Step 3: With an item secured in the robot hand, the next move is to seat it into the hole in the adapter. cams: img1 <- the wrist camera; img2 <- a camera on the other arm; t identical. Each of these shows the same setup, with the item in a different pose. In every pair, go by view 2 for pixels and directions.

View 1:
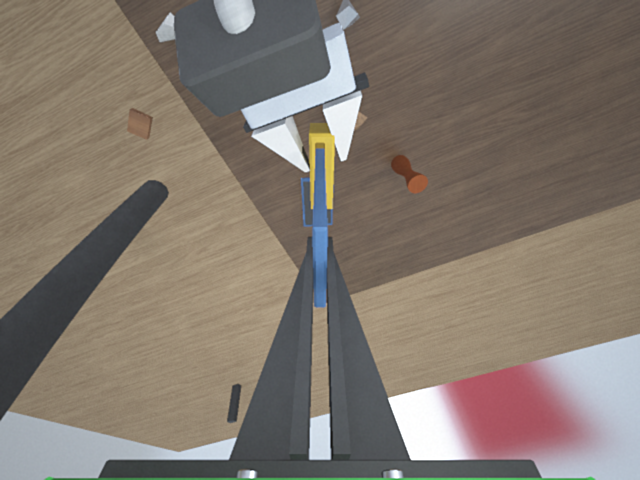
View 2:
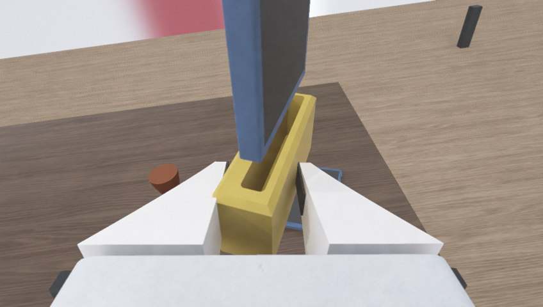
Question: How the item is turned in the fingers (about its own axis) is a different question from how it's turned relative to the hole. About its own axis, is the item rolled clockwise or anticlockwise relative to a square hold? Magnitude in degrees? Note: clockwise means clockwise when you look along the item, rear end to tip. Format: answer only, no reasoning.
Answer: 0.0°
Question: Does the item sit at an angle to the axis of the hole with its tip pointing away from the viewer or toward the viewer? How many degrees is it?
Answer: 0.0°
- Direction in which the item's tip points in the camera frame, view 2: [0.01, 0.74, 0.67]

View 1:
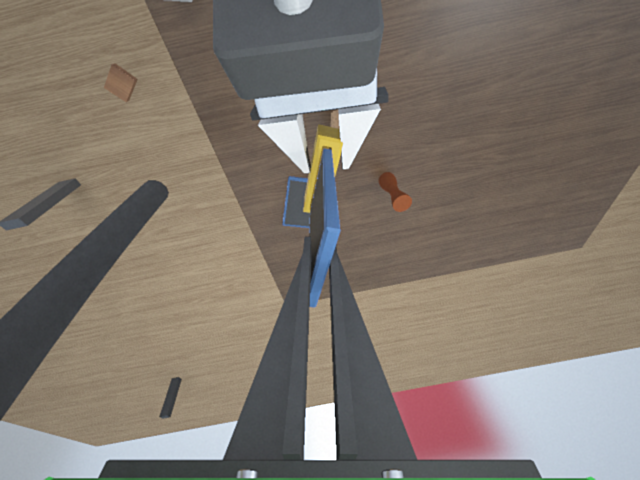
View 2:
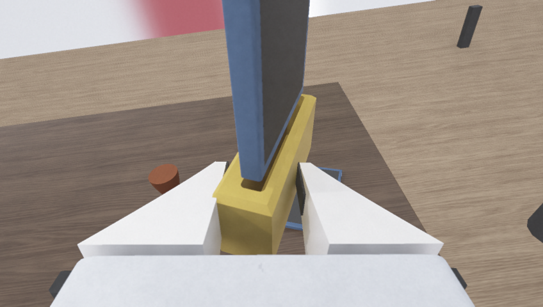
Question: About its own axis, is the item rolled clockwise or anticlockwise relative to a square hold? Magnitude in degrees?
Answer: 11.6° clockwise
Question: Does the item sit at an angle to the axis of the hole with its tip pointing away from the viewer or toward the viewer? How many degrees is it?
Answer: 0.3° toward
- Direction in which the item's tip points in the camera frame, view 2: [0.00, 0.75, 0.67]

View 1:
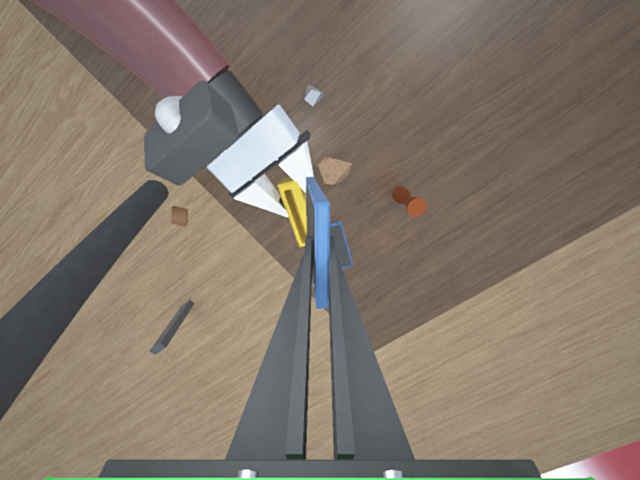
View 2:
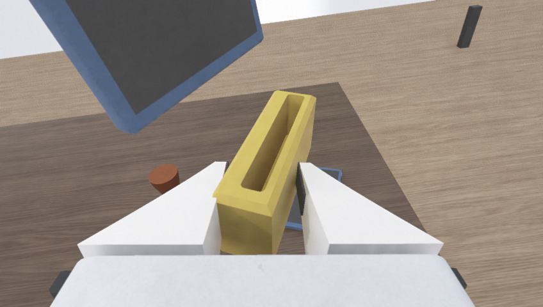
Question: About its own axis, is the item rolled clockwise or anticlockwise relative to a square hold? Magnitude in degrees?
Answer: 0.1° anticlockwise
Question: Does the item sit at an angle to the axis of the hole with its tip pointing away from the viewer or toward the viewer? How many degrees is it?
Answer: 1.9° toward
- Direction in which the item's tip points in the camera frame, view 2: [0.19, 0.74, 0.65]

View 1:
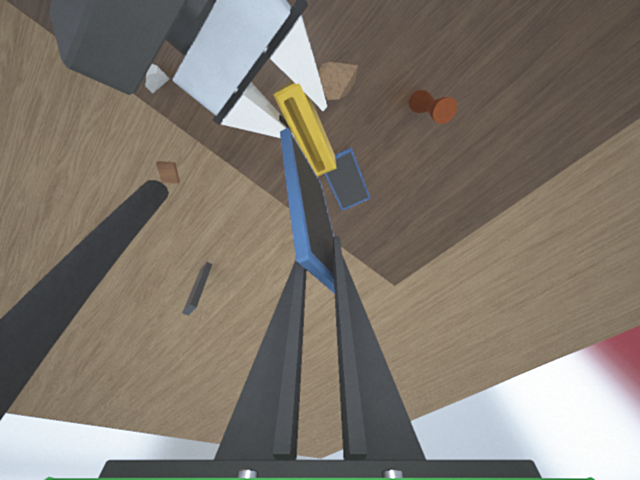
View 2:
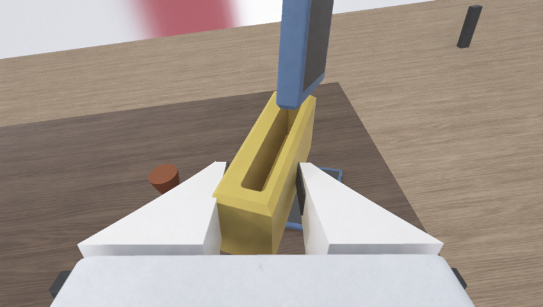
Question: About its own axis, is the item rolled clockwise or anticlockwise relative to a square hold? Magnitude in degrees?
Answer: 23.3° anticlockwise
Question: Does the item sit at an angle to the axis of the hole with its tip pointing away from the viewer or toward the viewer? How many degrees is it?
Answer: 18.5° toward
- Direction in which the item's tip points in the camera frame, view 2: [-0.05, 0.91, 0.40]

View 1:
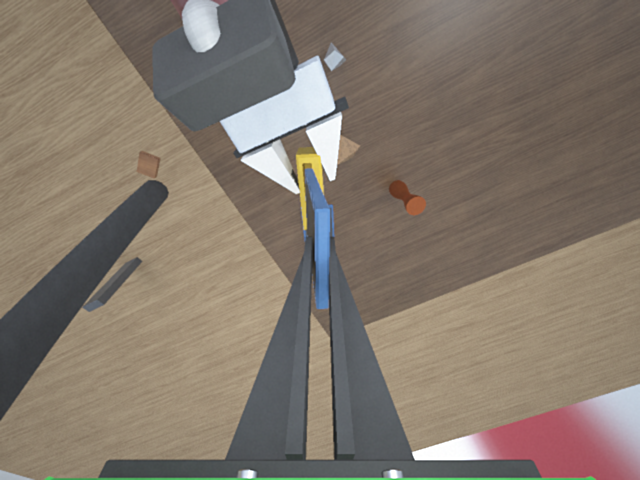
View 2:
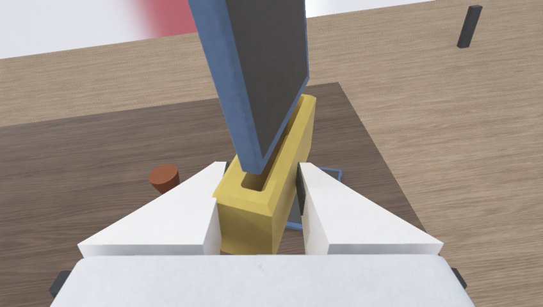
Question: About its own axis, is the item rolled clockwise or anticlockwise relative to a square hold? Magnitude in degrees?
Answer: 0.2° anticlockwise
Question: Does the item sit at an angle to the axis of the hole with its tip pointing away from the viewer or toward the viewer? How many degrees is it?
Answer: 2.6° away
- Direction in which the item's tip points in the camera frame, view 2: [0.14, 0.71, 0.69]
